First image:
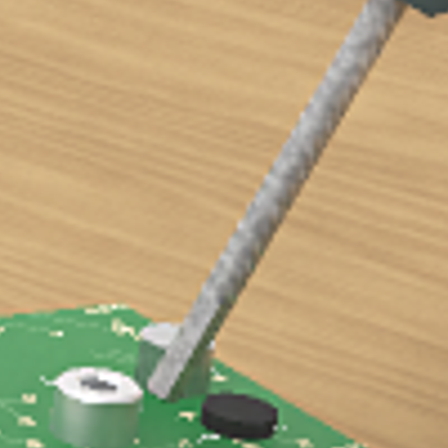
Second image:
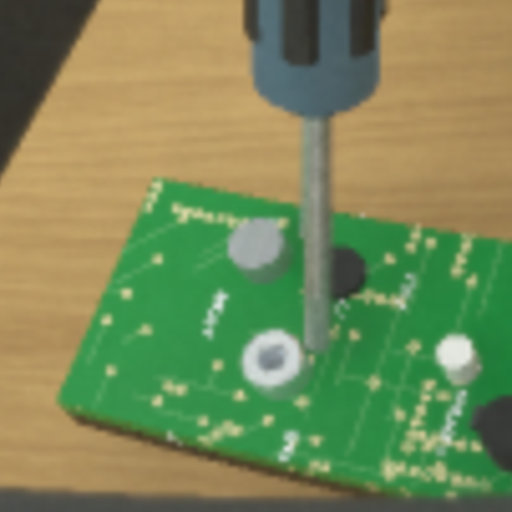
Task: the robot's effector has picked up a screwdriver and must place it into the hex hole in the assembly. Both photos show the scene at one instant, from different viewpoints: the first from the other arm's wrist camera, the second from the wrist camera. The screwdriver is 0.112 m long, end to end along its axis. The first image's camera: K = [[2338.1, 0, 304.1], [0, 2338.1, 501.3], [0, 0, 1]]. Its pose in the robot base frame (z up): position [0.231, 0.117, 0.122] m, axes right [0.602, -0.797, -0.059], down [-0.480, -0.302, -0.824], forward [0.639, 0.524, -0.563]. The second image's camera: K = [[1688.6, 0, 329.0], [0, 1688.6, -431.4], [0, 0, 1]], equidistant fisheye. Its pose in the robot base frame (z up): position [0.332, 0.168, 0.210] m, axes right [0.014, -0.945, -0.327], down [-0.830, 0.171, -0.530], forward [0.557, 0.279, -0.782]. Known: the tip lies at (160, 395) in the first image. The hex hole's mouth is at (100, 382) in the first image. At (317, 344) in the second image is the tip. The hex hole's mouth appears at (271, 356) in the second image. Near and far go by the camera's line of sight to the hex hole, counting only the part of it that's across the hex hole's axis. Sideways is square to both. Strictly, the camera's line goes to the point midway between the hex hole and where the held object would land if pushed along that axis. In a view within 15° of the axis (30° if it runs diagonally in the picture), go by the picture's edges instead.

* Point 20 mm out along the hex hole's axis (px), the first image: (131, 166)
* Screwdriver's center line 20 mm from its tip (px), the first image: (274, 198)
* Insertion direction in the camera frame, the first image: [-0.17, 0.90, 0.39]
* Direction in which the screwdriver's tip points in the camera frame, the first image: [-0.50, 0.84, 0.22]
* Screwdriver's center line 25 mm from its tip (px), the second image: (316, 197)
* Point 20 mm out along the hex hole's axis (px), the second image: (222, 286)
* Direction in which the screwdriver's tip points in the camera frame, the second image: [0.00, 0.93, 0.37]
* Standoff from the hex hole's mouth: 0.6 mm
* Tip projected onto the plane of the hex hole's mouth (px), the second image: (318, 346)
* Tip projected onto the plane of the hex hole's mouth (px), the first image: (159, 402)

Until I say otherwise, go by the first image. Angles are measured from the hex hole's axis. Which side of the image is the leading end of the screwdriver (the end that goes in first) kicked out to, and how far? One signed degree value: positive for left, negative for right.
20.8°

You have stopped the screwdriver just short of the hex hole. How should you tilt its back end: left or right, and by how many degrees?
Left, 20.8°

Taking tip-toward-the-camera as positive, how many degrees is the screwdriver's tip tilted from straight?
7.9 degrees

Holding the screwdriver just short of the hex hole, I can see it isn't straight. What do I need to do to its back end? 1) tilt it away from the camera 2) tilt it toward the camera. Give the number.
2

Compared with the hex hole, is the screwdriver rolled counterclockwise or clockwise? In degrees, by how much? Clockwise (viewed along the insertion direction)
Can't tell exactly from this view: probably between 28.0 degrees clockwise and 25.0 degrees counterclockwise. I'd look again from closer, or from another side.

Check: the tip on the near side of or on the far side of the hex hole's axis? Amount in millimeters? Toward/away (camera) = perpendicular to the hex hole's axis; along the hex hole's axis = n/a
2.5 mm to the near side

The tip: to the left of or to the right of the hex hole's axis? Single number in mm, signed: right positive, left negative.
+5.4
